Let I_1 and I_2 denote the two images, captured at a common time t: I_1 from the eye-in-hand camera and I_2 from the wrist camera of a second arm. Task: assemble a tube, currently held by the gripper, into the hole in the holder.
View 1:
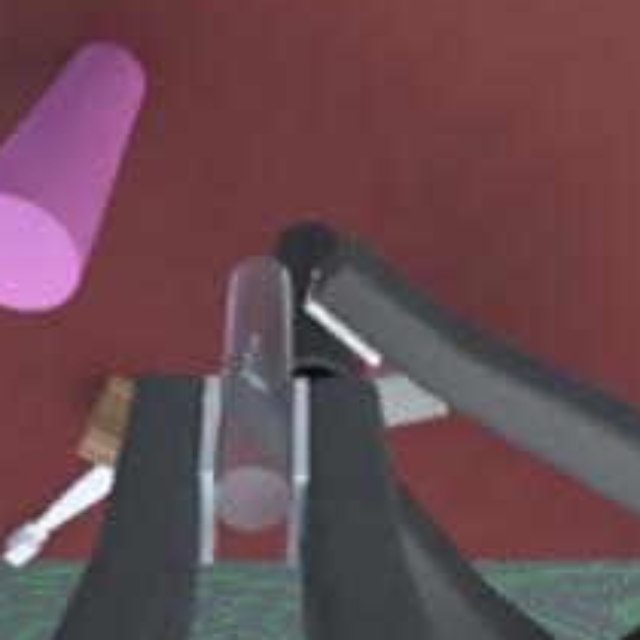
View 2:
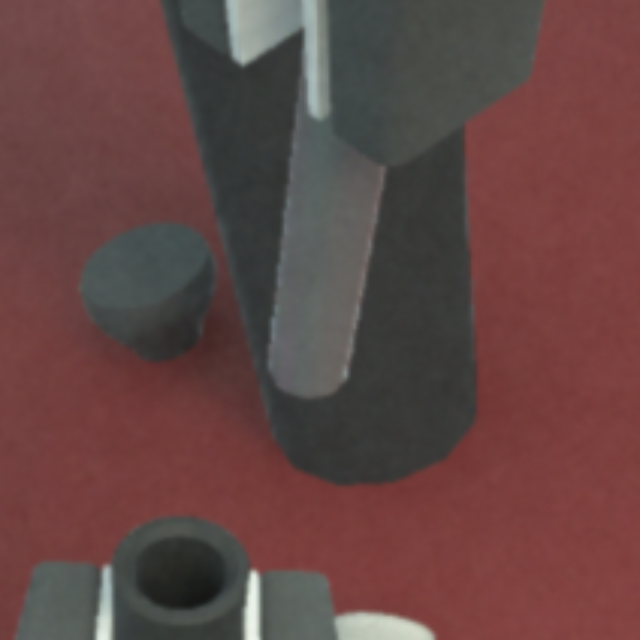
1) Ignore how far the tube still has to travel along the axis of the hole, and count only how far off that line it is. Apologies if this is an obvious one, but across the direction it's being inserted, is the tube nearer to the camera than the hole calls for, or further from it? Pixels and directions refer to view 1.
nearer
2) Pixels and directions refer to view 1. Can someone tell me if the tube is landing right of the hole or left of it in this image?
It's landing left of it.
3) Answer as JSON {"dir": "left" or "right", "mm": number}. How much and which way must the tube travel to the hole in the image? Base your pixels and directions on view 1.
{"dir": "right", "mm": 8.7}
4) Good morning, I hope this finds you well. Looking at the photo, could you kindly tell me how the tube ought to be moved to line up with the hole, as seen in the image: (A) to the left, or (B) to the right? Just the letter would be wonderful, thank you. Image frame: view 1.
B
